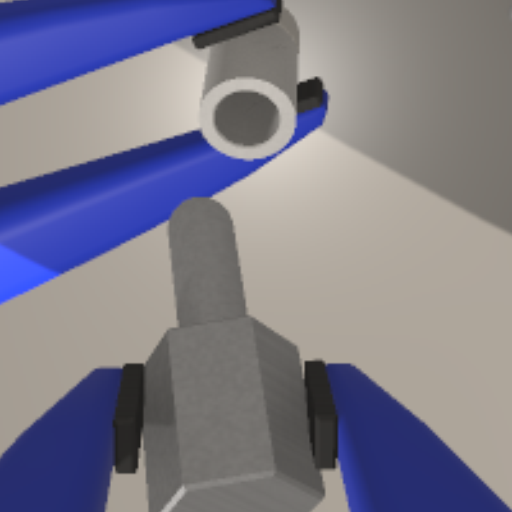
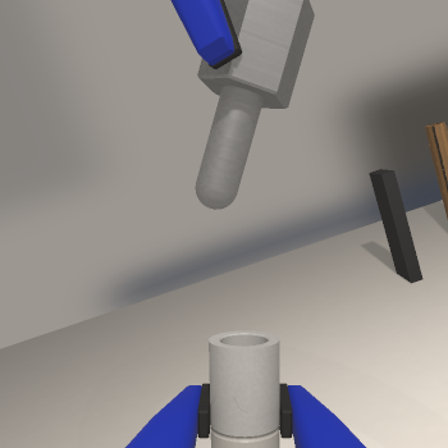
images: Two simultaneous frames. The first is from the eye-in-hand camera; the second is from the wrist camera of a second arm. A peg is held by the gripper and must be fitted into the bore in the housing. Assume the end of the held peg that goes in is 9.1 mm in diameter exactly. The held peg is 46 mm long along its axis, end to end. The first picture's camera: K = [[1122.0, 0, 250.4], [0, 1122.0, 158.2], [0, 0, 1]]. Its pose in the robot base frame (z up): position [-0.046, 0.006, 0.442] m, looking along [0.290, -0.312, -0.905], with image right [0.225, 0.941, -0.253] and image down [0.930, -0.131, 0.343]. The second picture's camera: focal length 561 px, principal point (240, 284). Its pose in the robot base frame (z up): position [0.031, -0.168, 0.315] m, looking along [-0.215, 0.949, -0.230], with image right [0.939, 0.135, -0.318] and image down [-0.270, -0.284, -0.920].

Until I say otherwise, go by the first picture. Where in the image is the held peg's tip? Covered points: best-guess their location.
(197, 204)

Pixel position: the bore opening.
(247, 119)

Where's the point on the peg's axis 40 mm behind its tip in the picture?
(232, 469)

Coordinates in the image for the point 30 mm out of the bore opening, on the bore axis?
(234, 236)

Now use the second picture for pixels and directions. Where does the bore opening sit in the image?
(244, 339)

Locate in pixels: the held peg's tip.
(210, 208)

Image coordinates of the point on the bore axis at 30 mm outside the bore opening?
(242, 205)

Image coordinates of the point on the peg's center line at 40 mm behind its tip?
(263, 21)

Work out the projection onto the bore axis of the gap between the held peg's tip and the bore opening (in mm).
29.5 mm

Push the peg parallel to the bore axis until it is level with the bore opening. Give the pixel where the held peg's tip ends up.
(213, 342)

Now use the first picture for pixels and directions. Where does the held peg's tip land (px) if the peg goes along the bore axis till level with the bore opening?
(214, 92)

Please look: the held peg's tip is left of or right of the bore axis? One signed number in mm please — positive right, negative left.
-5.8

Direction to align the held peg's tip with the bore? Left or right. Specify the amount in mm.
Right, 5.8 mm

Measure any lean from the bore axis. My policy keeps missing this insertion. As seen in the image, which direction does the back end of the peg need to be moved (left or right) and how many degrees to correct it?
Left, 12 degrees

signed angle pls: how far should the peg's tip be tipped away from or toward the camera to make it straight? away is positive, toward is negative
+12°

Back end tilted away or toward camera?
away

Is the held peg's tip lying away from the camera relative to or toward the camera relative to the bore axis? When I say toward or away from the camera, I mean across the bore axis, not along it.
Toward

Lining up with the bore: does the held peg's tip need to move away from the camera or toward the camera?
Away
